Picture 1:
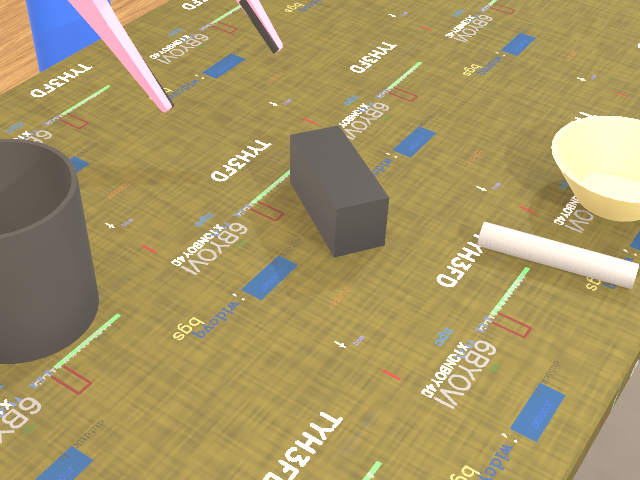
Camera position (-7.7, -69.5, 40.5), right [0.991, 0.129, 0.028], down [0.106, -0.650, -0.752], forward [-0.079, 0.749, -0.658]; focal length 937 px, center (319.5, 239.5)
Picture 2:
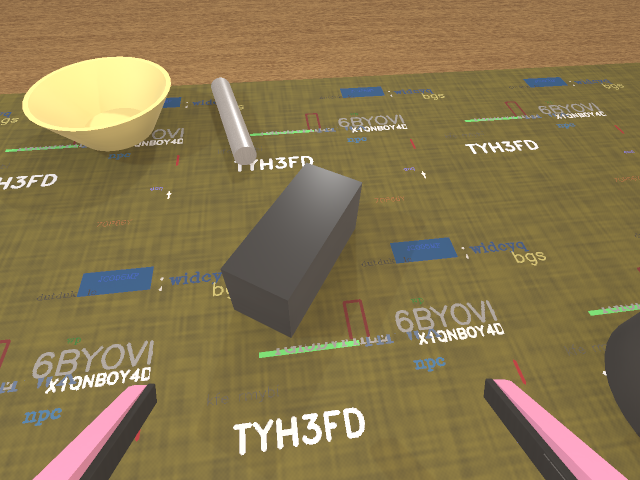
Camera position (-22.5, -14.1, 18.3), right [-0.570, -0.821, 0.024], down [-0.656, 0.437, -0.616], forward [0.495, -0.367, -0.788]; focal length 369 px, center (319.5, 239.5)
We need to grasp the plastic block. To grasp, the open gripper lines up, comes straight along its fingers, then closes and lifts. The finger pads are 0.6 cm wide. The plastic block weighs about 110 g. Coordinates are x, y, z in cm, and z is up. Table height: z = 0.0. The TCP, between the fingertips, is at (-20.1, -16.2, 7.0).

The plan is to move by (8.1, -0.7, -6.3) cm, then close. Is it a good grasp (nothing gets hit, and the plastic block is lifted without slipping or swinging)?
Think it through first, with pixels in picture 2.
Open fingertips: (154, 289) and (331, 288)
Their height above the table: 0.7 cm
Way in: clear.
The fingers overlap it by 3.4 cm from their tips.
They meet a corner or a slope.
That's too steep for friction to hold.
Answer: No

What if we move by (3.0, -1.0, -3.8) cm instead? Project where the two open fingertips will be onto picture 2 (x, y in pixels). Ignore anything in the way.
(185, 343) and (410, 340)

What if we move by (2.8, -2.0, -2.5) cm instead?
(200, 320) and (438, 318)

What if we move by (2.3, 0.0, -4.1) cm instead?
(169, 373) and (404, 370)

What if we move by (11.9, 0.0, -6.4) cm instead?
(120, 248) and (285, 248)
